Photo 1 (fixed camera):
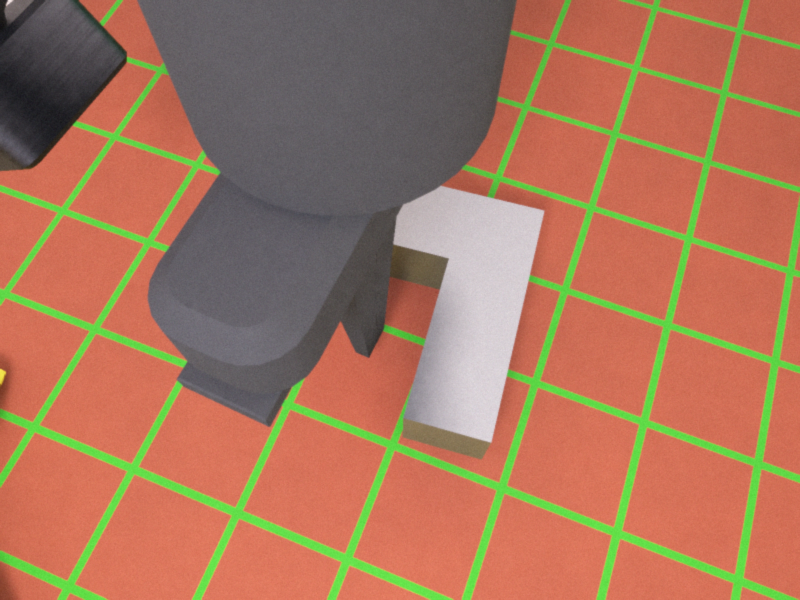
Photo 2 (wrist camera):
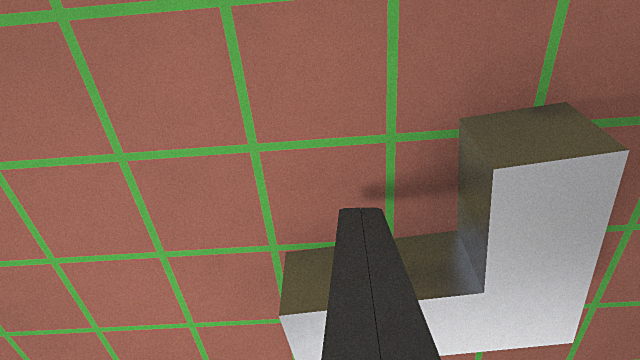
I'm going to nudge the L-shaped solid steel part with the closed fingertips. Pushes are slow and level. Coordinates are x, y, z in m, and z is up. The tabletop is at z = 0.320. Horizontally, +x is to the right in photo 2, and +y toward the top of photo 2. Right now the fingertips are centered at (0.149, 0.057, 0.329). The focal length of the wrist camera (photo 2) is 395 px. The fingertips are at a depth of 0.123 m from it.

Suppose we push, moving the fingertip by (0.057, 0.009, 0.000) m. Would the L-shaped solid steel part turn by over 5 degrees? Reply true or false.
true
